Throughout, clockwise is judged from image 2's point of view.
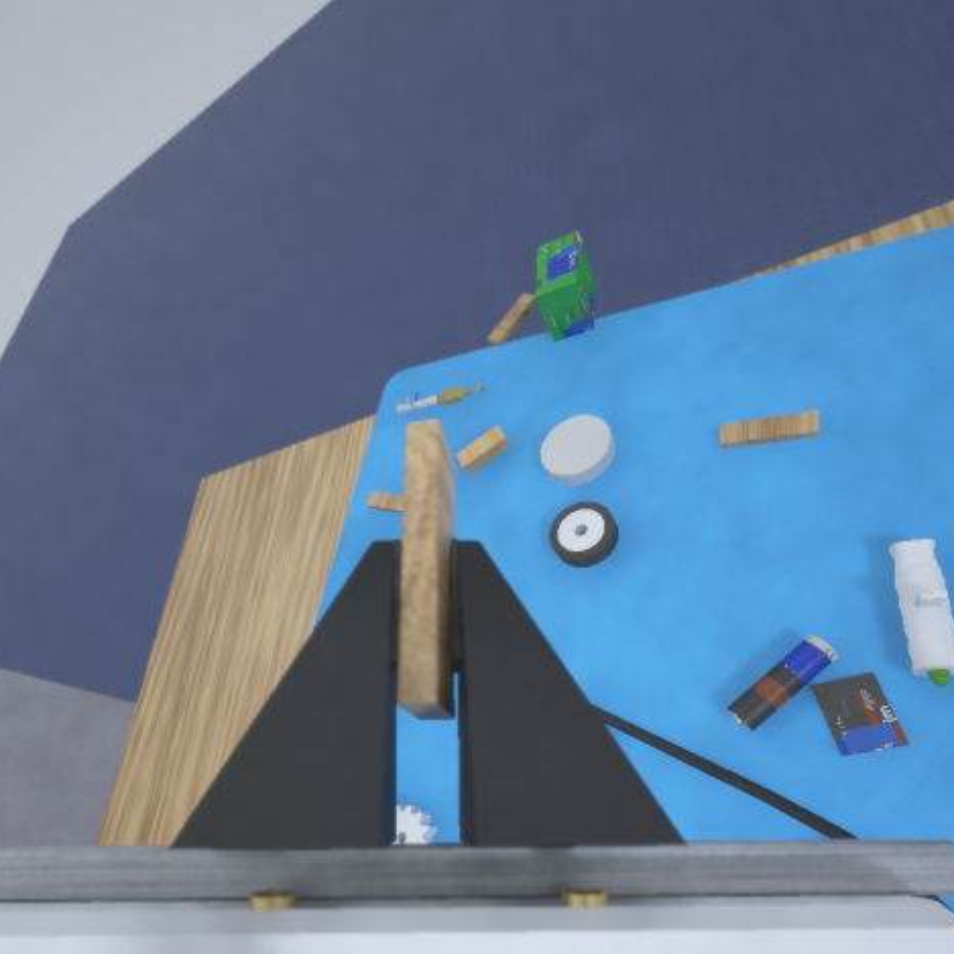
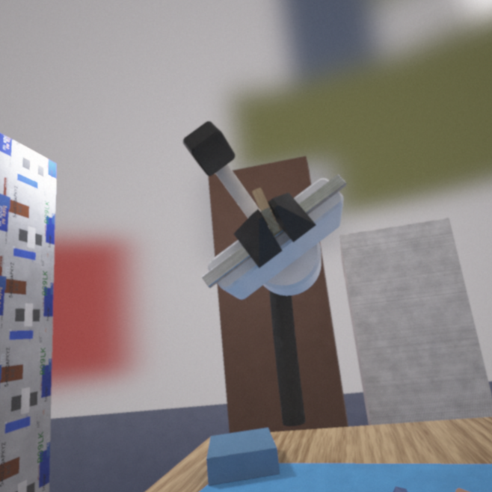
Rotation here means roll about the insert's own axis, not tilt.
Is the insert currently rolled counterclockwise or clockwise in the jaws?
Clockwise
